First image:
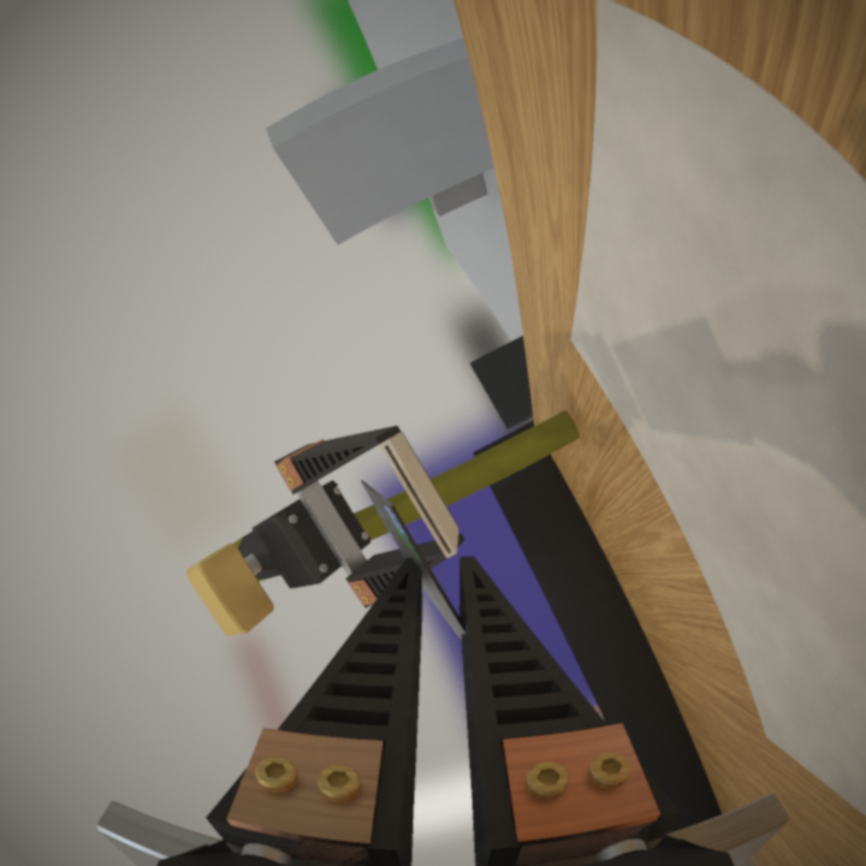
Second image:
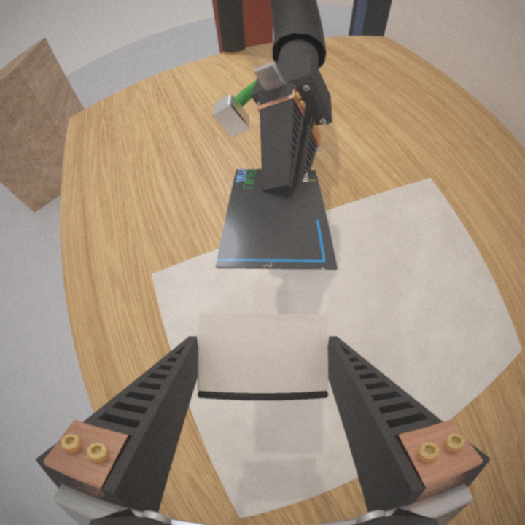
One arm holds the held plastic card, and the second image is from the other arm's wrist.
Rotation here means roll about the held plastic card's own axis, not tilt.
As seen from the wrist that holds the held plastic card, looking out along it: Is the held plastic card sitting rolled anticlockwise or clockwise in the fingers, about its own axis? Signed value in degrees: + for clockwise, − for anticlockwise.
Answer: -28

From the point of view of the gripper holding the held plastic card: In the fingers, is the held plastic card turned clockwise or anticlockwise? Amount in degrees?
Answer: 28 deg anticlockwise
